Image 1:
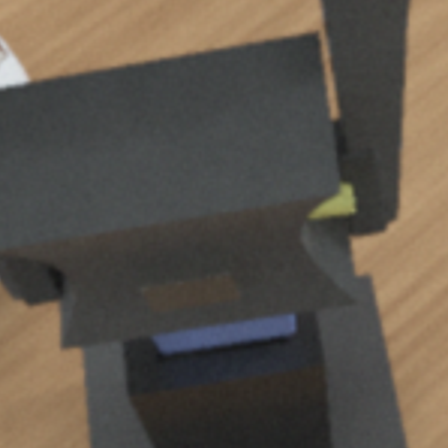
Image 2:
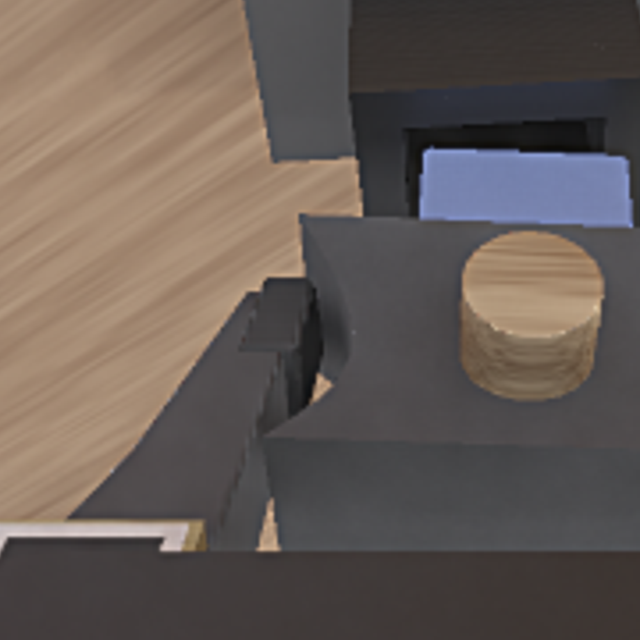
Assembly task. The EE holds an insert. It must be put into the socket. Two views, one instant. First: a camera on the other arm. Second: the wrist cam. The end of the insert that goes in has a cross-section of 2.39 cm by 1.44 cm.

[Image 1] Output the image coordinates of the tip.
(226, 308)
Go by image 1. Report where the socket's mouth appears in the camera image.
(218, 317)
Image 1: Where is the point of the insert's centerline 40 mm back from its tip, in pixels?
(164, 167)
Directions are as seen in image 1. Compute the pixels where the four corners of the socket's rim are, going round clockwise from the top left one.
(148, 293), (277, 272), (289, 342), (156, 363)
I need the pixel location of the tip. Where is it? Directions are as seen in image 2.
(522, 193)
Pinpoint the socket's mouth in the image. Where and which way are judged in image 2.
(504, 169)
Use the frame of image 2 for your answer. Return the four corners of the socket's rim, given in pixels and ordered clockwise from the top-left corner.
(401, 128), (605, 117), (601, 208), (409, 219)
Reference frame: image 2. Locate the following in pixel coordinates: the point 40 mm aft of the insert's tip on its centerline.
(521, 471)
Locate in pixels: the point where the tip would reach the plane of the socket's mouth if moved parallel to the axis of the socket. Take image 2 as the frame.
(520, 173)
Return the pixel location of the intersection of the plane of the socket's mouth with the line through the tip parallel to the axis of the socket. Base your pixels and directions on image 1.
(228, 319)
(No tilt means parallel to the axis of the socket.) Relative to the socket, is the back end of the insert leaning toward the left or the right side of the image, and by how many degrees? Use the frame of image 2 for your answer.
Toward the left side, 5.2 degrees
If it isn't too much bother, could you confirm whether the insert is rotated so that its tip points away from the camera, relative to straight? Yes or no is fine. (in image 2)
No
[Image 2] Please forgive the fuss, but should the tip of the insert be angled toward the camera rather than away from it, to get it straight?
No
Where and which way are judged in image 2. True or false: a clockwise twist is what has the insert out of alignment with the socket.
True
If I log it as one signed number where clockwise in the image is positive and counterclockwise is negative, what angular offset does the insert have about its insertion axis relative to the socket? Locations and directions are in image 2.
3.2°
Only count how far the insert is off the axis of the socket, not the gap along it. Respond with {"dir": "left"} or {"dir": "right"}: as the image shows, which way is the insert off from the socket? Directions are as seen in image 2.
{"dir": "right"}
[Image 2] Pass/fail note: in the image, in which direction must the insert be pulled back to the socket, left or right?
Left
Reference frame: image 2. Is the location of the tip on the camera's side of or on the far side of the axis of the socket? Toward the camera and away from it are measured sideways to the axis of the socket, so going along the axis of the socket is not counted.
Far side
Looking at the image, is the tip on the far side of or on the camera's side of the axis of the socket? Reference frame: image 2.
Far side
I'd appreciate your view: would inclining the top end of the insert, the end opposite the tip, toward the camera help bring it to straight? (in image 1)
No
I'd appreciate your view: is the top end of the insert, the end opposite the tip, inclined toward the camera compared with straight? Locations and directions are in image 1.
Yes
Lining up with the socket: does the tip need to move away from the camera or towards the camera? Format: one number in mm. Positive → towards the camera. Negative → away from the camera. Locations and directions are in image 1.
-1.0
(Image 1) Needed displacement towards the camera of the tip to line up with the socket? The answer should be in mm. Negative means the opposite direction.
-1.0
